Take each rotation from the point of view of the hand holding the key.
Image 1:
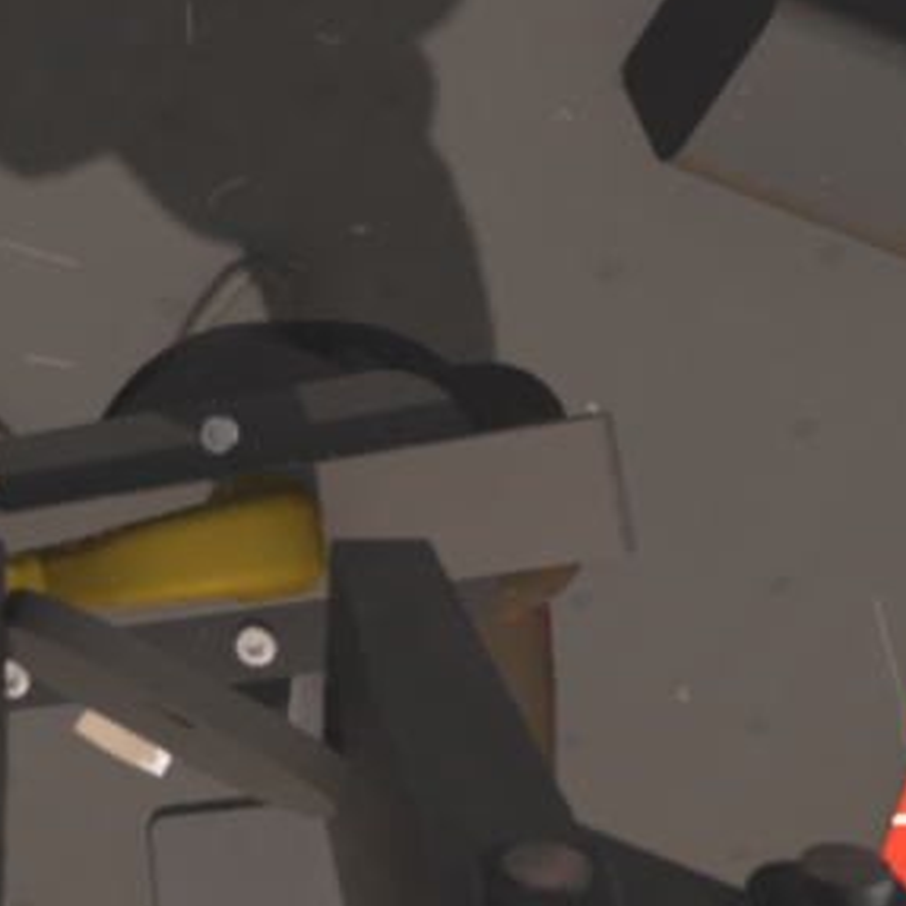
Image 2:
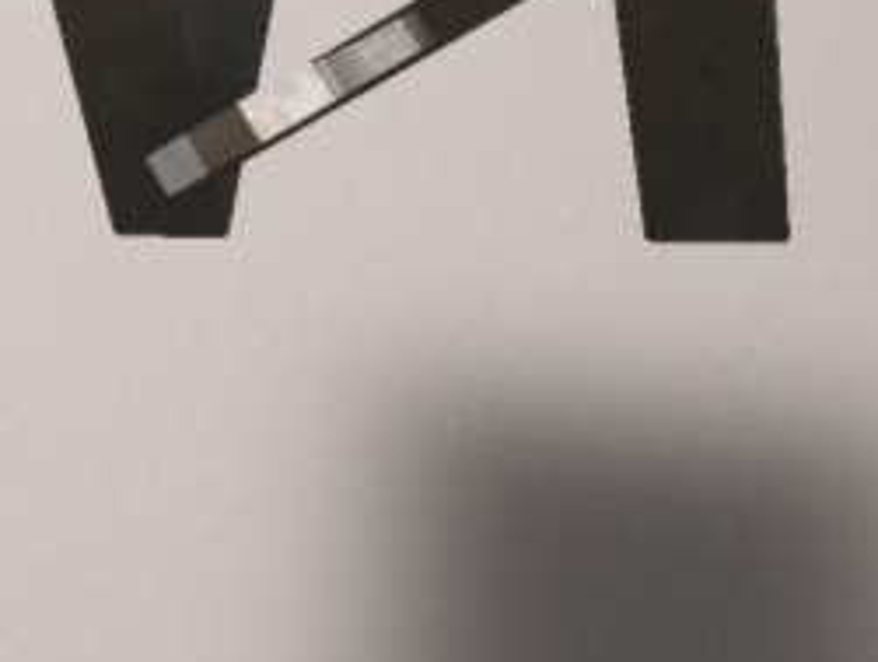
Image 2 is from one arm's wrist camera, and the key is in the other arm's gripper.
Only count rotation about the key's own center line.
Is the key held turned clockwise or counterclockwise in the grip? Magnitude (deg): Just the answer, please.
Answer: clockwise, 29°
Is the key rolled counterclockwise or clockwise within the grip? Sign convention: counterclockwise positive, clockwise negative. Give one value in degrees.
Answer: -29
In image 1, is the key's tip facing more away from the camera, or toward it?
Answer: away
